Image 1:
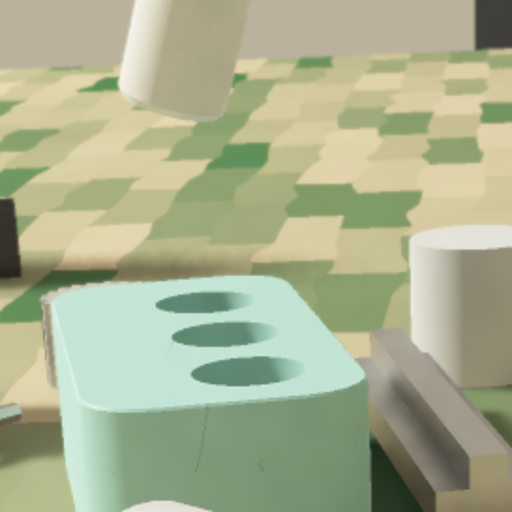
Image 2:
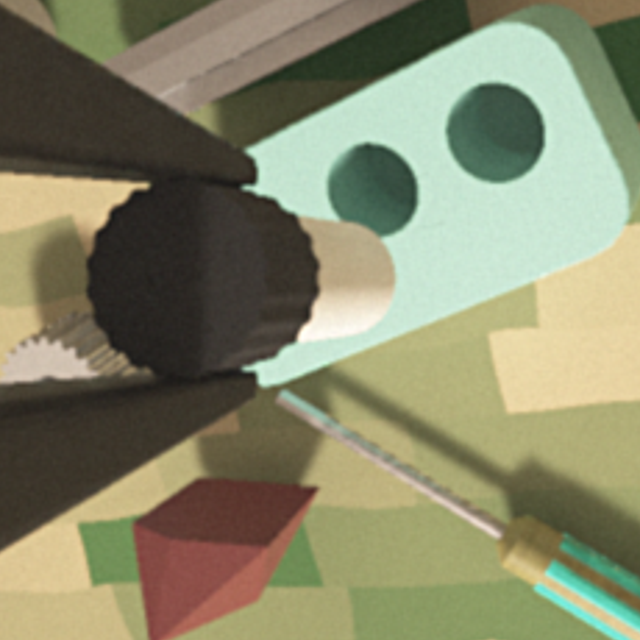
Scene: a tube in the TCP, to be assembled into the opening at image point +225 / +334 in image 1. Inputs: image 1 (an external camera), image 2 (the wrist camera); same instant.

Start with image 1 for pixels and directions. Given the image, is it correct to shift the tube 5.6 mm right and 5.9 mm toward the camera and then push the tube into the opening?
Not yet. That move goes the wrong way. Tilt the tube's rear end 17° left and 8° away from the camera, pivoting on its tip. Move the tube 5.6 mm right and 5.9 mm away from the camera. Then slide it straight in.
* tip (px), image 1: [170, 104]
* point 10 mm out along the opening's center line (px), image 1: [221, 263]
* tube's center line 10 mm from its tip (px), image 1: [187, 29]
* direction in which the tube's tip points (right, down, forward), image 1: [-0.24, 0.84, 0.49]
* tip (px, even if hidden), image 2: [344, 278]
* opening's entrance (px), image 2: [372, 190]
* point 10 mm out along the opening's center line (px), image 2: [350, 207]
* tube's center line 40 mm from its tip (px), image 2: [211, 278]
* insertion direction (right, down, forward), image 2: [0.29, -0.31, 0.91]
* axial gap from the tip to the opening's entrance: 32.6 mm
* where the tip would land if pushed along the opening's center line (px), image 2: [418, 213]
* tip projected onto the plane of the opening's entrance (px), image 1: [186, 346]
